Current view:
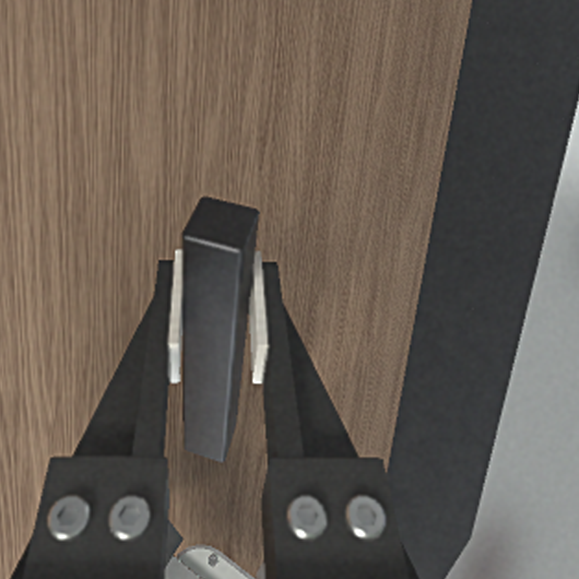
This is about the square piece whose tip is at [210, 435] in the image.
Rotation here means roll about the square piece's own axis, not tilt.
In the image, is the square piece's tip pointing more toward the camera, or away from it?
Away
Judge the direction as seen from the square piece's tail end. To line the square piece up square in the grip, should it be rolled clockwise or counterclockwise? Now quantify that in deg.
18° counterclockwise
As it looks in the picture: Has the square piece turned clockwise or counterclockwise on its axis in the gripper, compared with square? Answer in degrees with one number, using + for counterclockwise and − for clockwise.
-18
